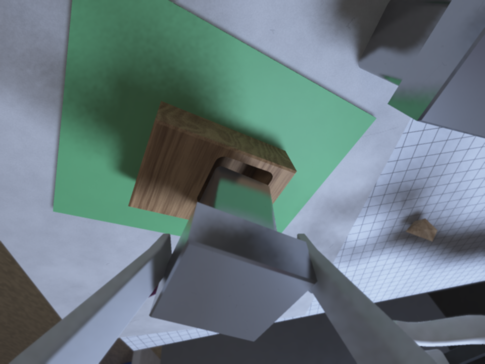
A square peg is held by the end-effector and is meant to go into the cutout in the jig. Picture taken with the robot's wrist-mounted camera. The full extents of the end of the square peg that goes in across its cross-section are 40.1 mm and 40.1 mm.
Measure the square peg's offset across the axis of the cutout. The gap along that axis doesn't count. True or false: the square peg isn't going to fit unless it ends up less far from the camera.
True

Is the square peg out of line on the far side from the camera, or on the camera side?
On the far side from the camera, 3.4 mm.

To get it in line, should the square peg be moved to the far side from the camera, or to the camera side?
To the camera side, 3.4 mm.

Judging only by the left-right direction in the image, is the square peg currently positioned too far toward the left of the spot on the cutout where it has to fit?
Yes

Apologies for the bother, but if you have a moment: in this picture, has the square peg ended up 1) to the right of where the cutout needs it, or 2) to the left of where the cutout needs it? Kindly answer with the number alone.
2

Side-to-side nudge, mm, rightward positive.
2.2 mm

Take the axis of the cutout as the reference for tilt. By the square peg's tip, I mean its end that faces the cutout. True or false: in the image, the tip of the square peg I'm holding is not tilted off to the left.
True

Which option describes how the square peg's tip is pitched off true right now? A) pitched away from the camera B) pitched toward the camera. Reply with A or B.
A

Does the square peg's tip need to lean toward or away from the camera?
It needs to lean toward the camera.

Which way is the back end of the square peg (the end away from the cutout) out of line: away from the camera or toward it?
Toward it

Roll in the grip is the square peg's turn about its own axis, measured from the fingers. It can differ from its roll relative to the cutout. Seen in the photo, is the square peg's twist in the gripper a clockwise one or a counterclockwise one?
It's a clockwise twist.
